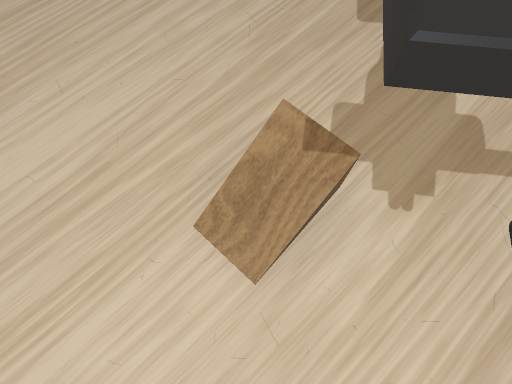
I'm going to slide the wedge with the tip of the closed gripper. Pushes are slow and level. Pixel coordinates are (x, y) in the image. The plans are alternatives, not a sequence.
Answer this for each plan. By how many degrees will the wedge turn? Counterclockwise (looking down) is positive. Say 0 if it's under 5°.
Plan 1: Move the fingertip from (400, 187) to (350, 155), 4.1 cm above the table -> 10
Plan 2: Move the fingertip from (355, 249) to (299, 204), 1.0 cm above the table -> 0
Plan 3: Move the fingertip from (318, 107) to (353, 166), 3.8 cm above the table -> -14
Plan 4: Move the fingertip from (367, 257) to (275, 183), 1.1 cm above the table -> 0
